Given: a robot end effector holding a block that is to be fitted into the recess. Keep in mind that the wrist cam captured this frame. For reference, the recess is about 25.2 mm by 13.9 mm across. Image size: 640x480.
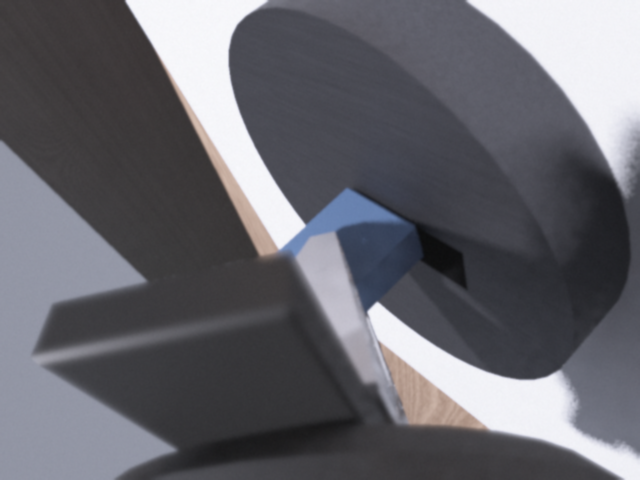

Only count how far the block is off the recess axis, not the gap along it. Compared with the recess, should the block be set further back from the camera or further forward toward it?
Further forward

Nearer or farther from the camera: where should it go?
nearer

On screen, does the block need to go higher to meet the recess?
No

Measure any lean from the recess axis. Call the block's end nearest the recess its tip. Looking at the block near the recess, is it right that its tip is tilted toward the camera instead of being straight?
Yes

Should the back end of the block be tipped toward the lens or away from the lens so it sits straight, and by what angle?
Toward the lens, 2°

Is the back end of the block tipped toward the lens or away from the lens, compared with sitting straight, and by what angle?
Away from the lens, 2°
